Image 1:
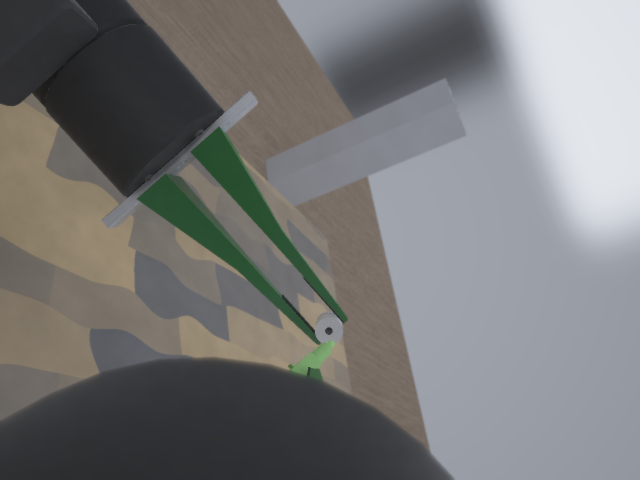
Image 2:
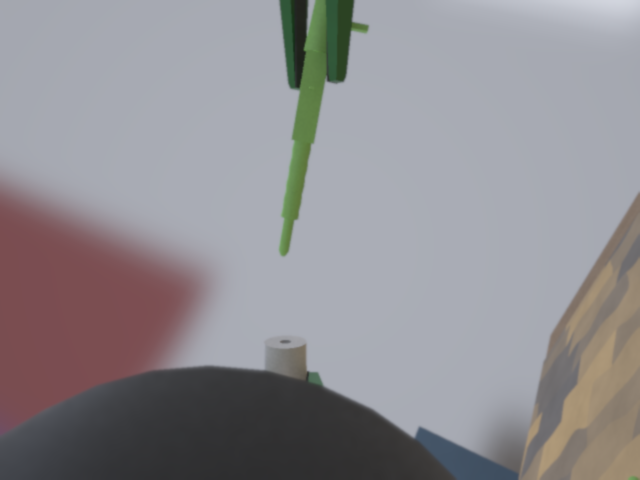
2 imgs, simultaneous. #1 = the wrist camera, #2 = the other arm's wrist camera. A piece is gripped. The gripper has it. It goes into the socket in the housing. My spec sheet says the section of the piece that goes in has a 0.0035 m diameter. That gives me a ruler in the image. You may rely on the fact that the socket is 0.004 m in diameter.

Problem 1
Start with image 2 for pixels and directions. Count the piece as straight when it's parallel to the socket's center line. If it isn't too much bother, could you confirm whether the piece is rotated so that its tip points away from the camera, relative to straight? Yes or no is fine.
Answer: Yes

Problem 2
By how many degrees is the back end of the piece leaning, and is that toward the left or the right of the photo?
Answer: 10°, toward the right.

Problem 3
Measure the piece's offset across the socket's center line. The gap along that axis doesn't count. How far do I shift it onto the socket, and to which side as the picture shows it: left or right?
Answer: 0.6 mm to the right

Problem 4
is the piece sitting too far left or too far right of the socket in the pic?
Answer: too far left

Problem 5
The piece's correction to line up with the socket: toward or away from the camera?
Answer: Toward
